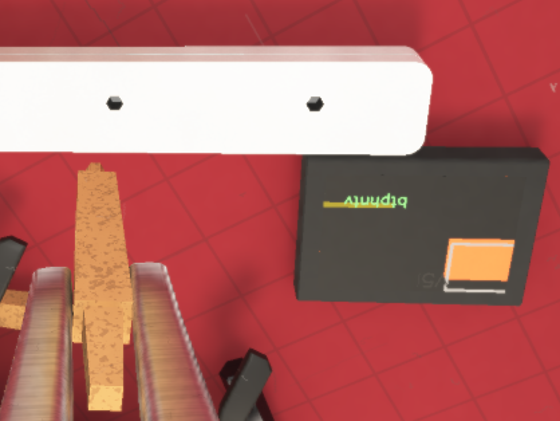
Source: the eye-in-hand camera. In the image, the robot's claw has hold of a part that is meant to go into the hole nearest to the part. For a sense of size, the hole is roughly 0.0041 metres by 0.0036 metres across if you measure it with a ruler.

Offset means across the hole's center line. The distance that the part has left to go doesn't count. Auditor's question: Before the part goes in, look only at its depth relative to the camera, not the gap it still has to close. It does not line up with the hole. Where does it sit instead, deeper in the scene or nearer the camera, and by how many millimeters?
Nearer the camera, 3 mm
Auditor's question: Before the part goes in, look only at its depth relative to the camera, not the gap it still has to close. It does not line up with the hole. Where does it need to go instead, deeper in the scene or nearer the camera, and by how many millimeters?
Deeper in the scene, 3 mm
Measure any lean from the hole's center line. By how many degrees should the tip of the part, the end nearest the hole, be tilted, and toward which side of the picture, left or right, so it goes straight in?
8° to the right
